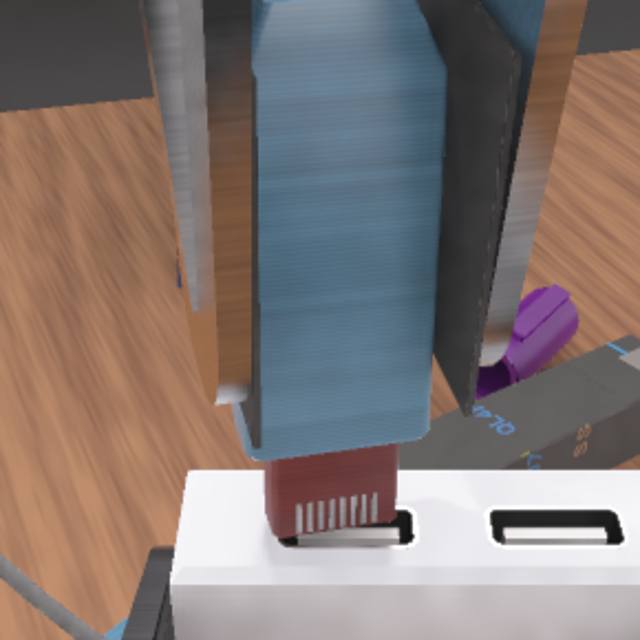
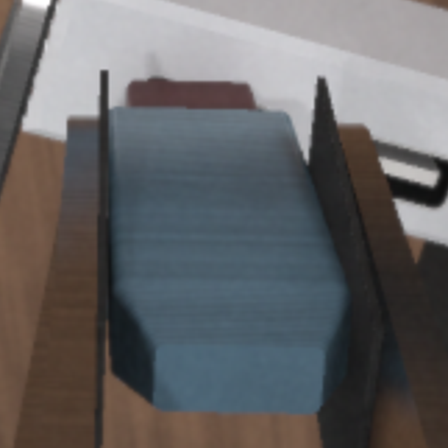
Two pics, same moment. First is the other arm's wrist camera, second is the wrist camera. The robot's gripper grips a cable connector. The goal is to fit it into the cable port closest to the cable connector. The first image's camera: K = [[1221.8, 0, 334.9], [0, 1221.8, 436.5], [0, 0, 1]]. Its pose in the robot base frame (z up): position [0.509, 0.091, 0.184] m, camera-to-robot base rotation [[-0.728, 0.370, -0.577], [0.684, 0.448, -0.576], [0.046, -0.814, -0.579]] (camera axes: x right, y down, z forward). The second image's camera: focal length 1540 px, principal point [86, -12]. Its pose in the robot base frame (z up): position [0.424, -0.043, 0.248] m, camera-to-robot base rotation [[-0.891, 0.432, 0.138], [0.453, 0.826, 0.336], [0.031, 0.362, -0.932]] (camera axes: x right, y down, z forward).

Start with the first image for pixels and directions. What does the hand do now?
Swing the cable connector's tail end 2.8° nearer to the camera, pivoting on its tip. Turn it 14.7° clockwise, as seen from its tail end. Shift the cable connector 2 mm to the right and 1 mm nearer to the camera. Then guide it straight in.
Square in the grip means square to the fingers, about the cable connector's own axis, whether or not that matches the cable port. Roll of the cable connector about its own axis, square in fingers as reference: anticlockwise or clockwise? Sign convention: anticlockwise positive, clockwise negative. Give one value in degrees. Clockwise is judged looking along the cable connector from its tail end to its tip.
0.0
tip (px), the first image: [330, 515]
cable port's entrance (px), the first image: [348, 526]
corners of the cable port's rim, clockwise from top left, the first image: [283, 508], [412, 508], [415, 545], [281, 545]
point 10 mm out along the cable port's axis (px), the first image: [348, 445]
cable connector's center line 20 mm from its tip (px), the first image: [331, 339]
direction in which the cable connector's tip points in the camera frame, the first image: [-0.01, 0.84, 0.54]
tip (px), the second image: [188, 104]
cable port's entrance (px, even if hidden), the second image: [201, 118]
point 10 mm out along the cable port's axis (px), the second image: [207, 163]
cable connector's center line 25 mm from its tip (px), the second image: [208, 215]
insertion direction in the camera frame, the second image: [0.01, -0.35, 0.94]
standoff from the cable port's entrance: 0 mm
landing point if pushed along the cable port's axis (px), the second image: [188, 103]
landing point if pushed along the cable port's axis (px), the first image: [330, 518]
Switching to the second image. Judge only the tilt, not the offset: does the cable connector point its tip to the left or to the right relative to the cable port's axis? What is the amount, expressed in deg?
1.5° left
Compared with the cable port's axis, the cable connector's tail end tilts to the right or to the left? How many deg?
1.5° right
